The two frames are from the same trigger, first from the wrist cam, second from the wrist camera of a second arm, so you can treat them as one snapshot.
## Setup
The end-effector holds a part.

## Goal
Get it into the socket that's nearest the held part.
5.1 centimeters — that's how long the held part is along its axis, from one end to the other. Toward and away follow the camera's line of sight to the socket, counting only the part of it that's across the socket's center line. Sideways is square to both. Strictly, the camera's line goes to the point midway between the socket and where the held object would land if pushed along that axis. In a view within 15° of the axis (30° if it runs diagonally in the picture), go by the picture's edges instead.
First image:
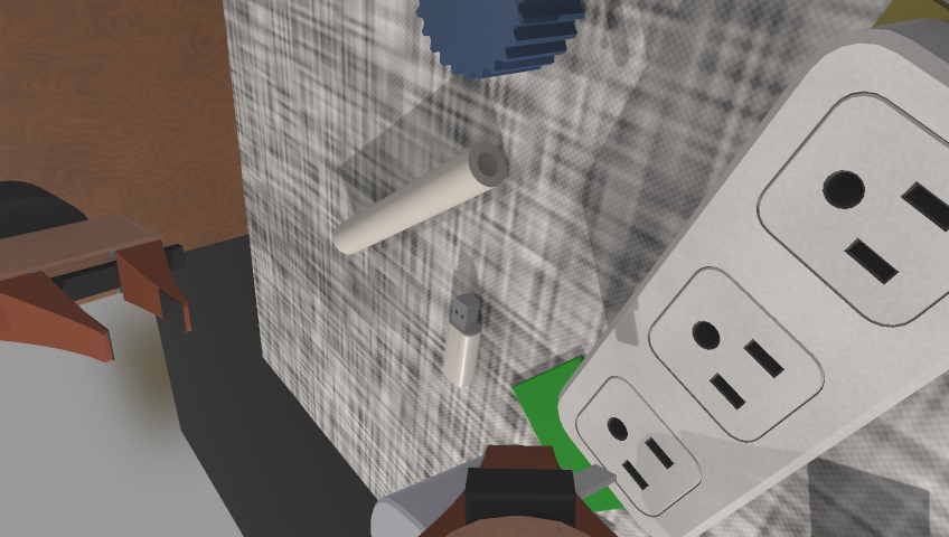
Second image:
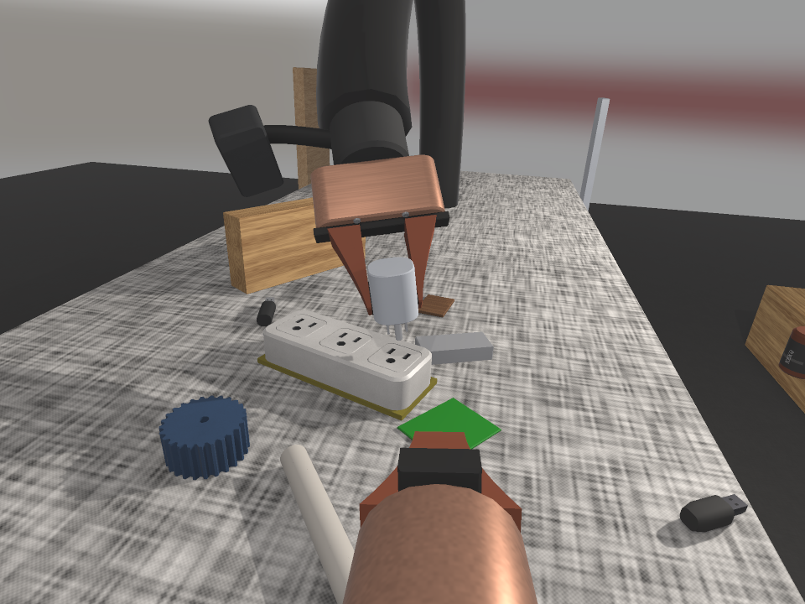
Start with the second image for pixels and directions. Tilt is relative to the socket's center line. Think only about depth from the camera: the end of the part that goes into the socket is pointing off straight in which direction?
Away from the camera
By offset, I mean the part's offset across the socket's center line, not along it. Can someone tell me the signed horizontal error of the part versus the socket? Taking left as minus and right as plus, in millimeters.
+1.7 mm
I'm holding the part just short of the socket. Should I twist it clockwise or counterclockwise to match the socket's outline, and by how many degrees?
Clockwise, 37 degrees.
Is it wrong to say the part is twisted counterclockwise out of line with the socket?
No
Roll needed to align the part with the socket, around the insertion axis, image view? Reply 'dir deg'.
cw 37
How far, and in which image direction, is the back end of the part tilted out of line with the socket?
8° to the left
